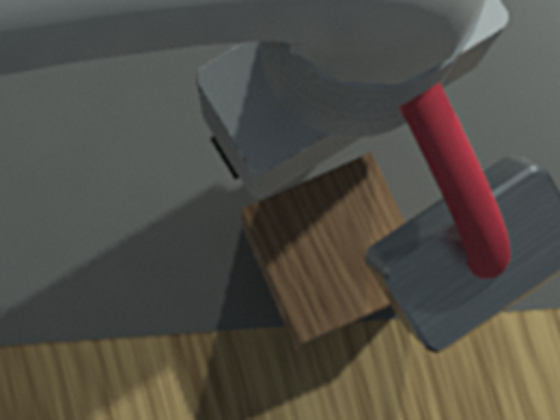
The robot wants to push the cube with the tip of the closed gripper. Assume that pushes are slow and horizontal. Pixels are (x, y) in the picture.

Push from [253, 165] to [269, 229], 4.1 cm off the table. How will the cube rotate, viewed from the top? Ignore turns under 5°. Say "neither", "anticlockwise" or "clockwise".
anticlockwise
